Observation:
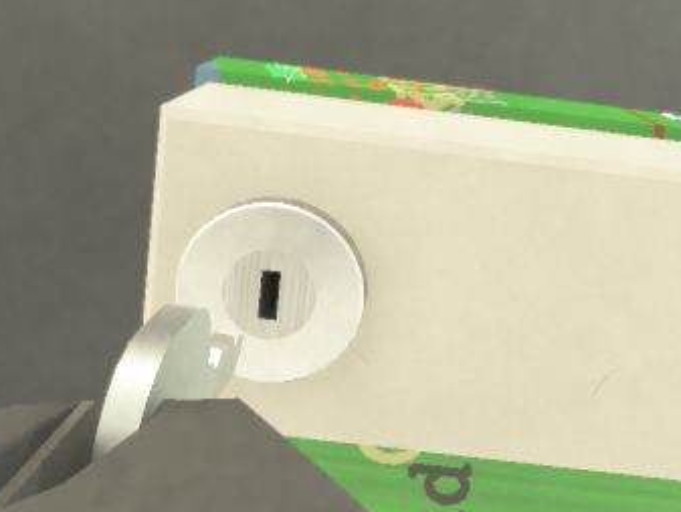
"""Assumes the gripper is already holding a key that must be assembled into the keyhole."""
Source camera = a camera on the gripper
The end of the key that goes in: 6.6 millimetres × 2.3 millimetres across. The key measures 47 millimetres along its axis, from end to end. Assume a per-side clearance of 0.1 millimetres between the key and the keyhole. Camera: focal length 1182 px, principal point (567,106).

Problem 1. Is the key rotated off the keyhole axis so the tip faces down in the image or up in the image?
down
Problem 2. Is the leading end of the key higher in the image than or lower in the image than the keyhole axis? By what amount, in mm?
lower, 1.4 mm
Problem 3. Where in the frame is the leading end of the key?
(233,340)
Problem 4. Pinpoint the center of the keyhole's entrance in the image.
(269,295)
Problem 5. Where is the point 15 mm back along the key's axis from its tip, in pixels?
(201,382)
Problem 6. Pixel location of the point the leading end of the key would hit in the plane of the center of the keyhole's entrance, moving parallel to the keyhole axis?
(259,304)
